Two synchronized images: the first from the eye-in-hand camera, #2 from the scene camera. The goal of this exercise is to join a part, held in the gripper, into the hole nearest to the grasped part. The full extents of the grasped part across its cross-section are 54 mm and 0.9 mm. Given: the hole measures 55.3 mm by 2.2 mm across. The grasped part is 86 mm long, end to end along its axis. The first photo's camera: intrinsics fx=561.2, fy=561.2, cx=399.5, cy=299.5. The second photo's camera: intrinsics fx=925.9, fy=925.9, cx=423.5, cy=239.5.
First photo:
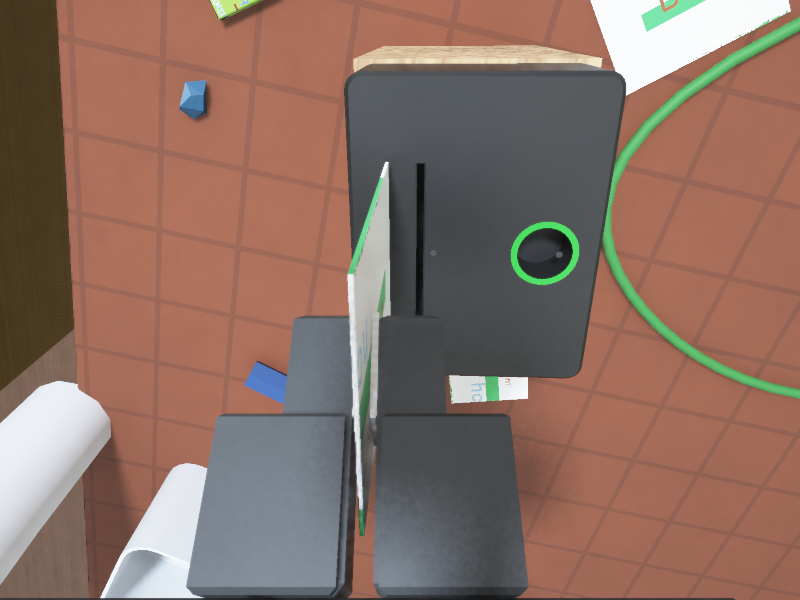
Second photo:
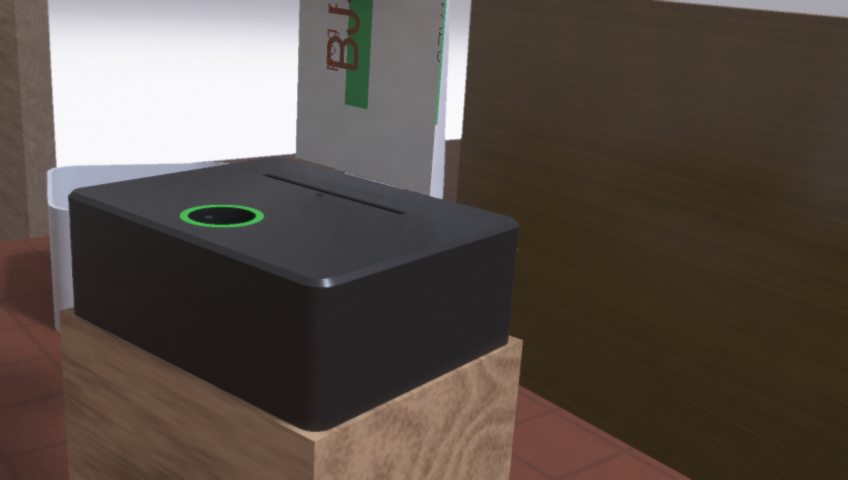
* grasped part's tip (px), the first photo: (388, 250)
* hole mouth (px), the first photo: (419, 252)
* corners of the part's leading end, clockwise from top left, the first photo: (385, 166), (388, 166), (390, 323), (387, 323)
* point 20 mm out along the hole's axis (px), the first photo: (418, 277)
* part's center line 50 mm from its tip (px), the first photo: (374, 324)
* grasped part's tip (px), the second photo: (359, 175)
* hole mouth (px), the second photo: (330, 192)
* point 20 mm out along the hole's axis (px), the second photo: (332, 123)
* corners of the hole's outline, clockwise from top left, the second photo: (263, 175), (269, 174), (405, 212), (400, 213)
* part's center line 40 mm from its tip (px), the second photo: (366, 37)
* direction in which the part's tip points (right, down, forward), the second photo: [-0.07, 0.95, 0.31]
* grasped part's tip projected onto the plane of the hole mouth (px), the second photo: (359, 189)
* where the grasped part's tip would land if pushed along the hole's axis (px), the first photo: (389, 245)

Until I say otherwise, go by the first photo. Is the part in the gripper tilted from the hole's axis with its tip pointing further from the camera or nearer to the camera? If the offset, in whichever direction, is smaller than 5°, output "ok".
ok

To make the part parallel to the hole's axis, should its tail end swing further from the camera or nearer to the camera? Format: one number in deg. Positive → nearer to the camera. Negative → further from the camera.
-1

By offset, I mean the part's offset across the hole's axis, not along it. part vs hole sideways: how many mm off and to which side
9.9 mm, left

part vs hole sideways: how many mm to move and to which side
9.9 mm, right

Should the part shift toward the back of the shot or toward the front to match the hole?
Toward the back

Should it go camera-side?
No.

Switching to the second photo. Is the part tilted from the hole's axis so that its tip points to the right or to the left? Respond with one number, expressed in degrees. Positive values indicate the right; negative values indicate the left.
0
